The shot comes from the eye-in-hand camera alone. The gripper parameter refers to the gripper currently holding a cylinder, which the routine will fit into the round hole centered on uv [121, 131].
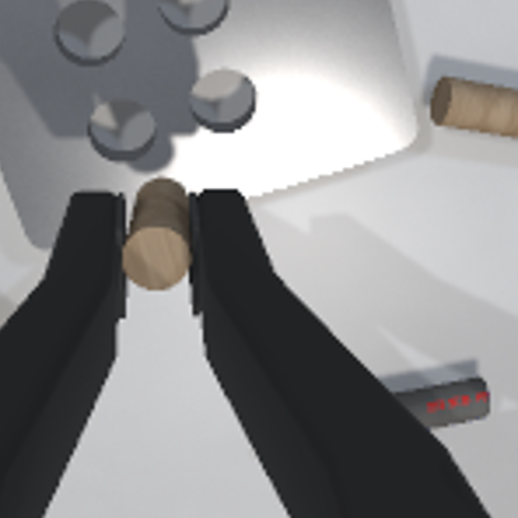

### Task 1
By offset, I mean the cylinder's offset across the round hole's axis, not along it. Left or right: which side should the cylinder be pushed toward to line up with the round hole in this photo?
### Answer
left

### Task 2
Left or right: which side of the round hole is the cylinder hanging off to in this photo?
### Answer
right

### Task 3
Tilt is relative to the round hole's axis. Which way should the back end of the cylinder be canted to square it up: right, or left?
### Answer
It should be canted right.

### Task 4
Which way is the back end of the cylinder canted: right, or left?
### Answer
It's canted left.

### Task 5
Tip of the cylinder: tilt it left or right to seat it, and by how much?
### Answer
Left by 3°

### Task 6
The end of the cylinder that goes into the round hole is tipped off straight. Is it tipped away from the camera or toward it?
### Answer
away

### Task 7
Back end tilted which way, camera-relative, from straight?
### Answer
Toward the camera.

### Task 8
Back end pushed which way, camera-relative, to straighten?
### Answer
Away from the camera.

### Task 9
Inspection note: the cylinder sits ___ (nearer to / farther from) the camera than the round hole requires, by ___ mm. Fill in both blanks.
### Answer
Farther from, 11 mm
